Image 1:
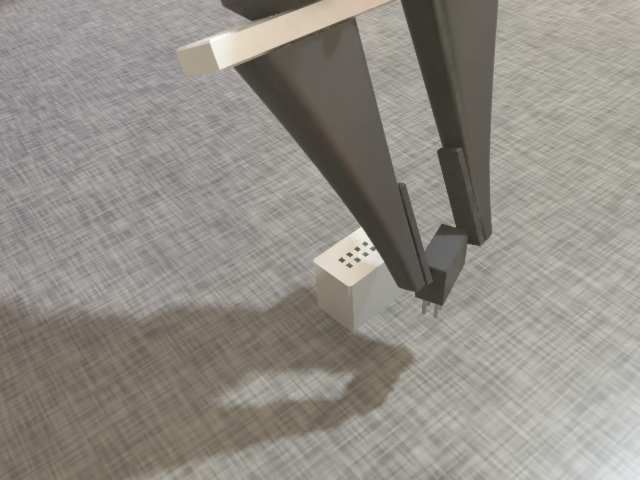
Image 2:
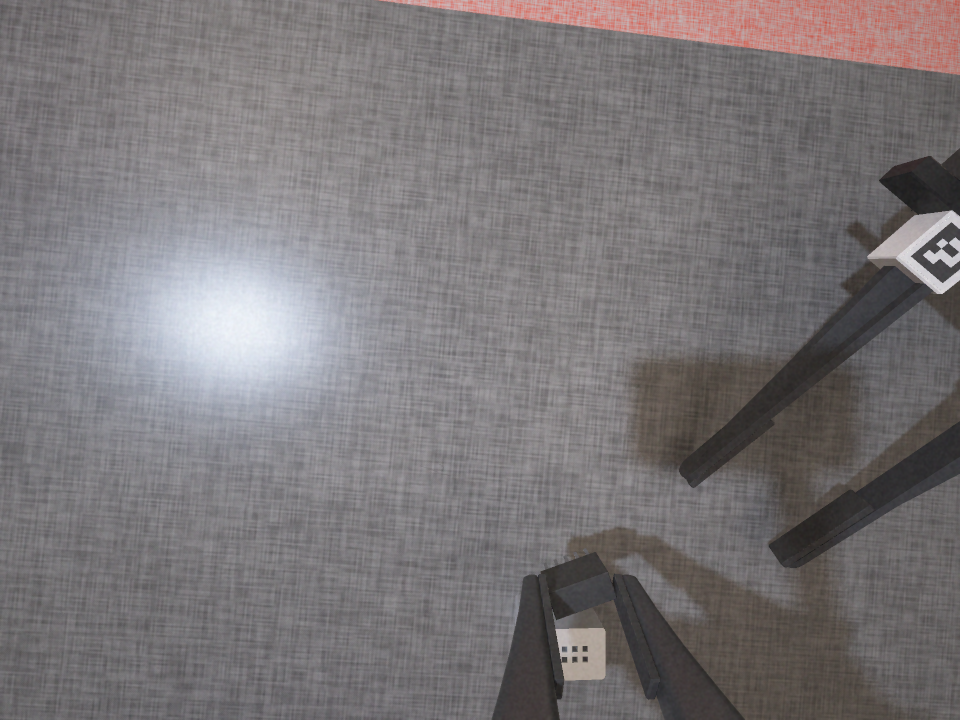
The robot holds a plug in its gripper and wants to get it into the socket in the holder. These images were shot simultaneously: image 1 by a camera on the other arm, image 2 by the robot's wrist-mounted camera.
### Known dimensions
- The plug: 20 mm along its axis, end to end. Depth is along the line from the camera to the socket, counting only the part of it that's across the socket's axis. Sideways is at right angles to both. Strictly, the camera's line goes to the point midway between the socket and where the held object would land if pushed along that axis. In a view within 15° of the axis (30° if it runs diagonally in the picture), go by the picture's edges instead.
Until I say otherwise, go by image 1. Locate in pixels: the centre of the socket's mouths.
x=361, y=251
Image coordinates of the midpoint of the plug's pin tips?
x=438, y=298
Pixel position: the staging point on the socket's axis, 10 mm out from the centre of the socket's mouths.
x=360, y=227
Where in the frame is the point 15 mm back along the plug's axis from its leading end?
x=442, y=260
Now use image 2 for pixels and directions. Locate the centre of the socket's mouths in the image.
x=564, y=654
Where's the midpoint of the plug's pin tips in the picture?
x=566, y=562
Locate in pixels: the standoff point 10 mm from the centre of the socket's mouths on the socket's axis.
x=572, y=677
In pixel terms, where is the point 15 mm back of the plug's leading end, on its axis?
x=578, y=586
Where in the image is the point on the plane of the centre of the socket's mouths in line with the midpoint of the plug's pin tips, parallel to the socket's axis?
x=565, y=559
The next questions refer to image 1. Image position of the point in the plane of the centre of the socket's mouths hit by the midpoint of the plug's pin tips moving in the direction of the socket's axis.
x=438, y=302
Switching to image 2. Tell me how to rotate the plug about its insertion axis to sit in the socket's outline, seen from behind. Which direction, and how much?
Clockwise, 19.6 degrees
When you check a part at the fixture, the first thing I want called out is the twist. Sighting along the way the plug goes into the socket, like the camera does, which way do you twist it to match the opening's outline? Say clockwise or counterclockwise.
clockwise
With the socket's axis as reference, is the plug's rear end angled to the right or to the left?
Left
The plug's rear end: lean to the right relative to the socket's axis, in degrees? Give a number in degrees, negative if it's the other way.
-2.1
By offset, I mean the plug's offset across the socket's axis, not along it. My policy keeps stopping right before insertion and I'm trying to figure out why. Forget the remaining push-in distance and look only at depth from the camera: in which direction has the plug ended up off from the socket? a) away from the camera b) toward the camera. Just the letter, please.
b
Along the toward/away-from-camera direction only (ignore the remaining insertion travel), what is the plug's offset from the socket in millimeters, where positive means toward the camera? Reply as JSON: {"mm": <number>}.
{"mm": 28.9}
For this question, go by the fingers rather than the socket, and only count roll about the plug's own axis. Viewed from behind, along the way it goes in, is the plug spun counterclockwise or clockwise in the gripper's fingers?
counterclockwise
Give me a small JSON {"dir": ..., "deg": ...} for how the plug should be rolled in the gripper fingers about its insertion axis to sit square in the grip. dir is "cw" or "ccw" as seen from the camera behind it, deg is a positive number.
{"dir": "cw", "deg": 19.6}
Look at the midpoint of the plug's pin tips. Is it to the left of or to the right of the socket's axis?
Right
